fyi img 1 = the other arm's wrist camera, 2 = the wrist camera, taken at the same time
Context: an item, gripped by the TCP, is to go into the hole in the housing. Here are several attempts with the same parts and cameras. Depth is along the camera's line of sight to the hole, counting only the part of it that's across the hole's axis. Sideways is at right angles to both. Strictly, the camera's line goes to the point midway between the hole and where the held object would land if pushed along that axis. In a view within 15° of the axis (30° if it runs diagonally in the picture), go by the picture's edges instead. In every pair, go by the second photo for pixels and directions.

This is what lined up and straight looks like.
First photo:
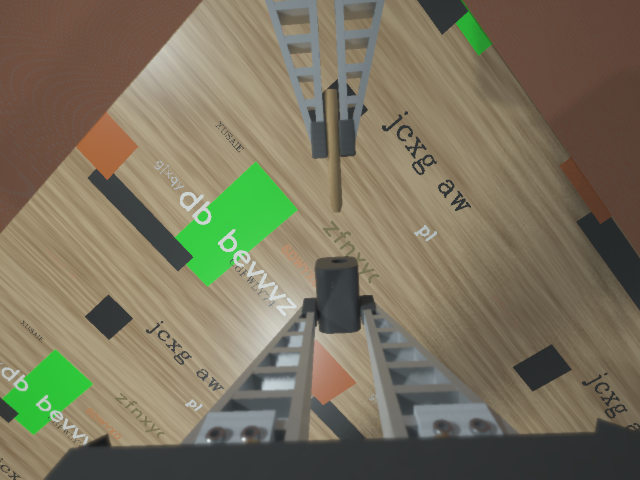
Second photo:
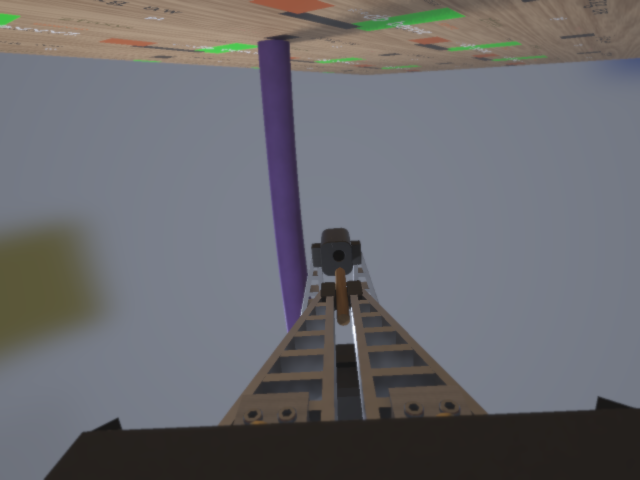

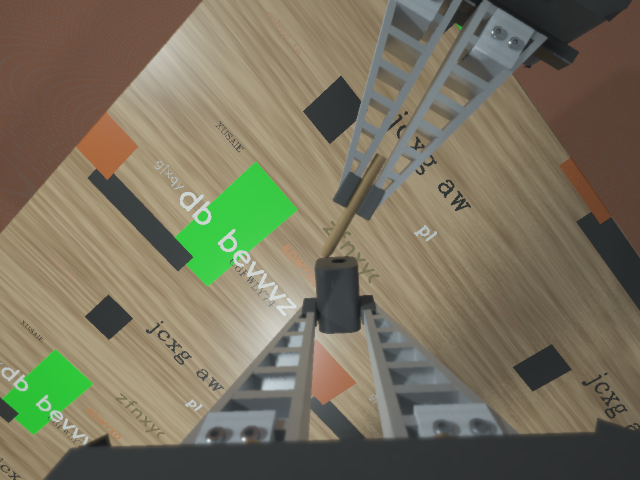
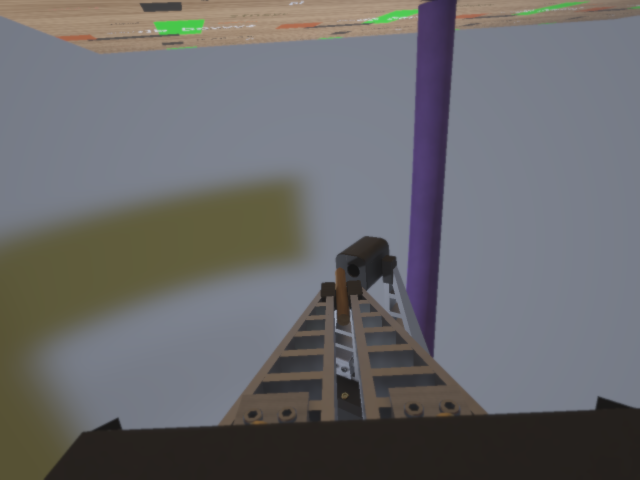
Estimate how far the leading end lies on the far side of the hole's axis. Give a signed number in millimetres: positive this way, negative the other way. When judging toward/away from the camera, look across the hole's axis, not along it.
+5.2

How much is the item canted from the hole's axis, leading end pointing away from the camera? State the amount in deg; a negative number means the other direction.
+27

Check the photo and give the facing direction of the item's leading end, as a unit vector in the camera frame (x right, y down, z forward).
[0.03, -0.31, 0.95]

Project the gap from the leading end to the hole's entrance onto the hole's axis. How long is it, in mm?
2.4 mm

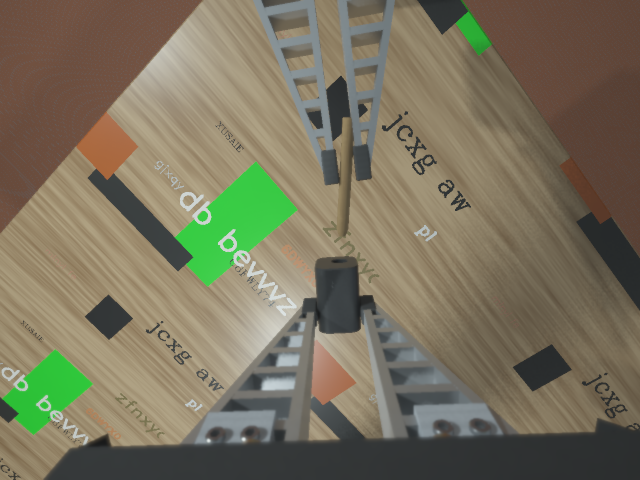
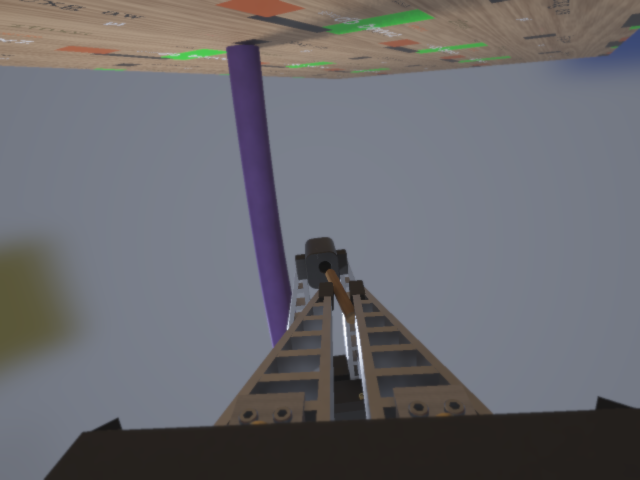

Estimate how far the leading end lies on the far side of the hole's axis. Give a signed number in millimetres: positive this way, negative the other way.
-1.5

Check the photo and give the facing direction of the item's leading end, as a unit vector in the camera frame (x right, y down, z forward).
[-0.15, -0.27, 0.95]

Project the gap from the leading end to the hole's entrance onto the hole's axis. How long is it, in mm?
11.6 mm
